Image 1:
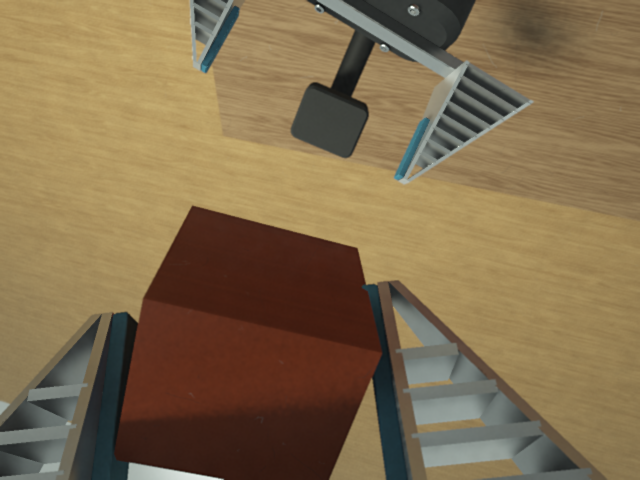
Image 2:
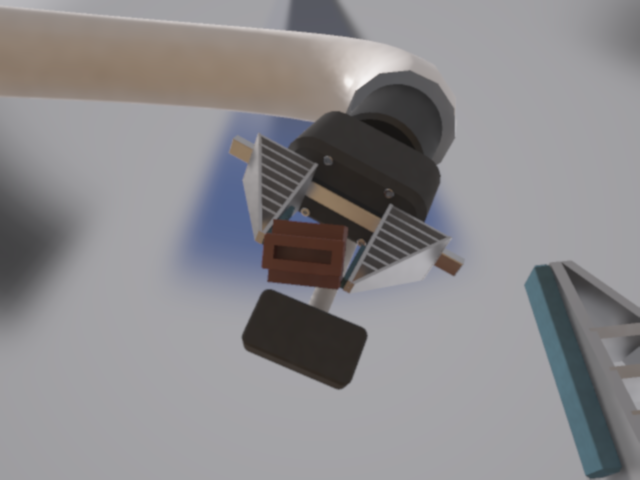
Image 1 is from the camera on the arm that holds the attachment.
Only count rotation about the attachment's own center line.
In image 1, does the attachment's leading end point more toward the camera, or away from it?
away
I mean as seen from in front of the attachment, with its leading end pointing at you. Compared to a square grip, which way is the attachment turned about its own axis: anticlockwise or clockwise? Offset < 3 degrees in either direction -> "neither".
anticlockwise
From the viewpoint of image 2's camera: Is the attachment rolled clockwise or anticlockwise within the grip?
anticlockwise
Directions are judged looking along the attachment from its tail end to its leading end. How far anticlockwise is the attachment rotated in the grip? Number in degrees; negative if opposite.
-23
